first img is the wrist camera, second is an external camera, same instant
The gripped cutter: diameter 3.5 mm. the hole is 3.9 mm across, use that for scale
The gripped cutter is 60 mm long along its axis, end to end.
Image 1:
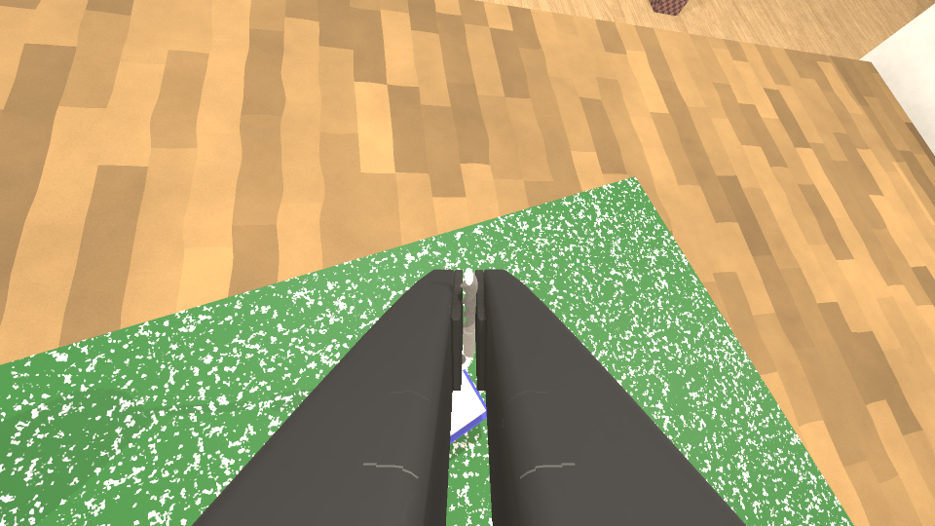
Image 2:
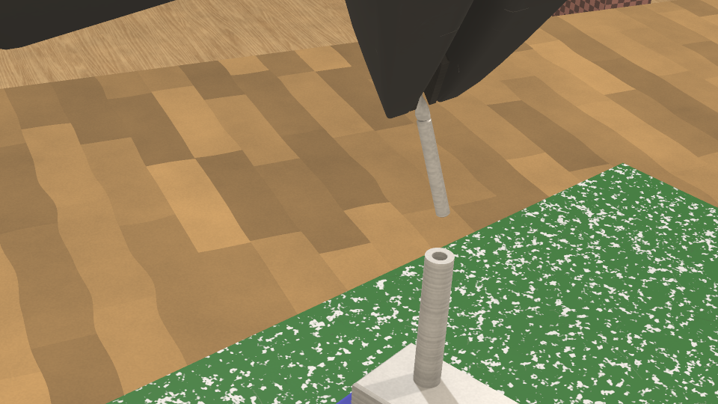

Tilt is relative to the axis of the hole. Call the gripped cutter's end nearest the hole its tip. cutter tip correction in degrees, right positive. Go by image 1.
-15

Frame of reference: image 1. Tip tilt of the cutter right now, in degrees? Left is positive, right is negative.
-15°

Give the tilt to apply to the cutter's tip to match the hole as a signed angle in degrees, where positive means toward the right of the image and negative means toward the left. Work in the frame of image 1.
-15°

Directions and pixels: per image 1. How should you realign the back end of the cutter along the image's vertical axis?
Tilt it down

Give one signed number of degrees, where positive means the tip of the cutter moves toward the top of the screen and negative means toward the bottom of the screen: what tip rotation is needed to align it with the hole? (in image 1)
3

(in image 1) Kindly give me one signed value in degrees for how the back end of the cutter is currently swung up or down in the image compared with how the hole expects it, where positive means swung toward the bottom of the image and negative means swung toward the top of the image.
-3°
